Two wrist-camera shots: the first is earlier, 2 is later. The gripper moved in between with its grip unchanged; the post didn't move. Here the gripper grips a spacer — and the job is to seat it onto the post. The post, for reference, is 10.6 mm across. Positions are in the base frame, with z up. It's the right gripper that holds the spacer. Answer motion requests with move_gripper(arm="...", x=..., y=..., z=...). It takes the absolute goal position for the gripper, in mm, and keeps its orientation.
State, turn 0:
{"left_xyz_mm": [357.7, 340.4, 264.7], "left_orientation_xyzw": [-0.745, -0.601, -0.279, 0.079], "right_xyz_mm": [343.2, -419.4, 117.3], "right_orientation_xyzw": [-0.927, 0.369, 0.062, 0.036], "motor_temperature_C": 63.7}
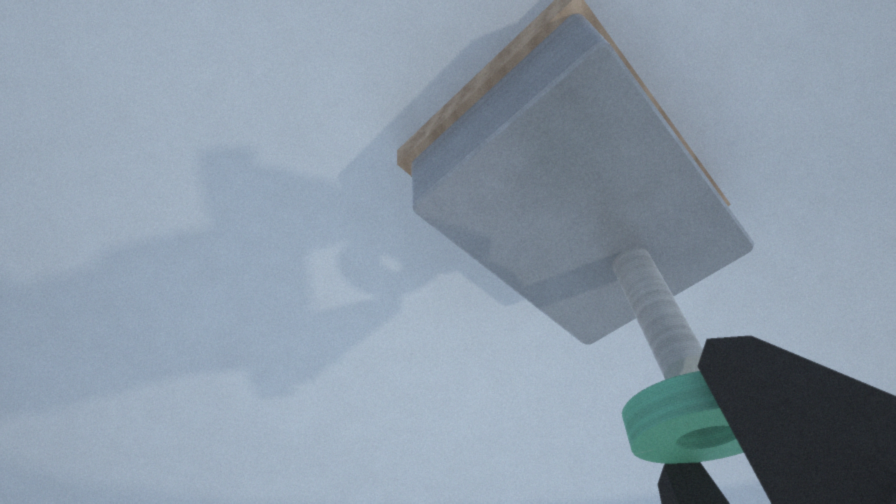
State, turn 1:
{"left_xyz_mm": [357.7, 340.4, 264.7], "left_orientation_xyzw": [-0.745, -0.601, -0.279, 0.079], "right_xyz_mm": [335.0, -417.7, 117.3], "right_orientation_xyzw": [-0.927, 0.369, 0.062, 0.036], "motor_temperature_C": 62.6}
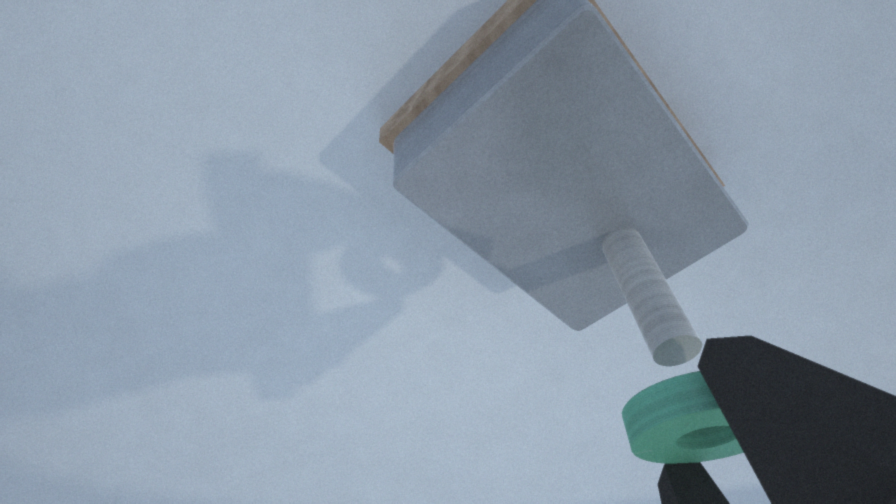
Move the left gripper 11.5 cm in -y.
move_gripper(arm="left", x=357.7, y=225.4, z=264.7)
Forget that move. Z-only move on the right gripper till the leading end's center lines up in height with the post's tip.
move_gripper(arm="right", x=335.0, y=-417.7, z=104.8)
